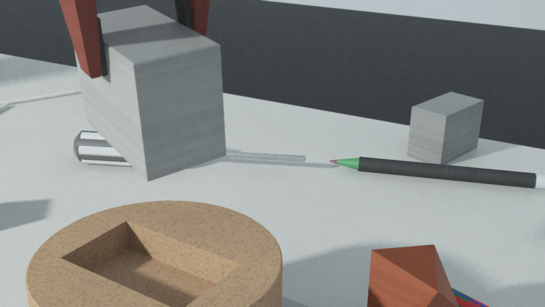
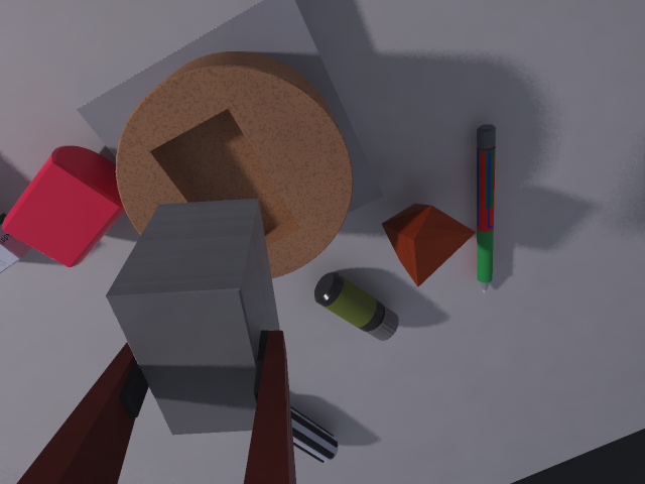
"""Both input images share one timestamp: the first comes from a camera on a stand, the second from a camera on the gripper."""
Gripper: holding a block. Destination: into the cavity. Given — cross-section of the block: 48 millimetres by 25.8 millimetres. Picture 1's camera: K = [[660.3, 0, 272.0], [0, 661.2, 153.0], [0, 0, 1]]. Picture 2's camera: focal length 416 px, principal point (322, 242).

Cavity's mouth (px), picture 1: (150, 260)
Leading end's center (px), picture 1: (152, 138)
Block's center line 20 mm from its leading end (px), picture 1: (146, 80)
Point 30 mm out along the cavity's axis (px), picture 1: (144, 183)
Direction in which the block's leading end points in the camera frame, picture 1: [0.01, 0.88, 0.48]
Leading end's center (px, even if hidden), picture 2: (226, 272)
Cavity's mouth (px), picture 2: (230, 193)
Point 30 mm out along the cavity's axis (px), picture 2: (223, 231)
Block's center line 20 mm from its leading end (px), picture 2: (213, 322)
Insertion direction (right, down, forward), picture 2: [-0.10, -0.51, 0.85]
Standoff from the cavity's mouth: 0.0469 m
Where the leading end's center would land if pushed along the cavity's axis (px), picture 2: (237, 202)
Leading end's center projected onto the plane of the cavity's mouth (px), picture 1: (160, 264)
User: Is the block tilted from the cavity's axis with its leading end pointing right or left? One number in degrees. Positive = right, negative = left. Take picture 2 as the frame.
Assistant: 3
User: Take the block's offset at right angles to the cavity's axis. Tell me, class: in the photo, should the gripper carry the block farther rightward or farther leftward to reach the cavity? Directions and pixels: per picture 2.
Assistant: It should carry it farther leftward.
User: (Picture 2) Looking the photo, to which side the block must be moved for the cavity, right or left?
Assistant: Left
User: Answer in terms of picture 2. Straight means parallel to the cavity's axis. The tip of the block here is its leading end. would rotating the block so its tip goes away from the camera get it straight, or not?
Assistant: yes
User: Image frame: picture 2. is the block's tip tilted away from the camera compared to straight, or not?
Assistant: no
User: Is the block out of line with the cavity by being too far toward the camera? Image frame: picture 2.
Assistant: No
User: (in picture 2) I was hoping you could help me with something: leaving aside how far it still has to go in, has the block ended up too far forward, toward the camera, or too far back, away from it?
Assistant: back
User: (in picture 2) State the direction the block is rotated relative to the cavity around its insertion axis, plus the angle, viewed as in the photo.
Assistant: clockwise, 23°
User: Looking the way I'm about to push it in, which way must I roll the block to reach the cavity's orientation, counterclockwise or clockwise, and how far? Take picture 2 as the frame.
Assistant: Counterclockwise, 23°.
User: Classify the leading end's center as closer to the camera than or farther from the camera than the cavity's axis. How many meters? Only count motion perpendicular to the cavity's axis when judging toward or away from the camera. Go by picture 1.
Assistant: 0.0031 m closer
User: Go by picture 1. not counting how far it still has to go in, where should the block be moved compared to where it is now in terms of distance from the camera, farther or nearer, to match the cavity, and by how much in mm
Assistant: farther, 3.1 mm
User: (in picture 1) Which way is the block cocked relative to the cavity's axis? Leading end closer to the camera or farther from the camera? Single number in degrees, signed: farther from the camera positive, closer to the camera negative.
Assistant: 5
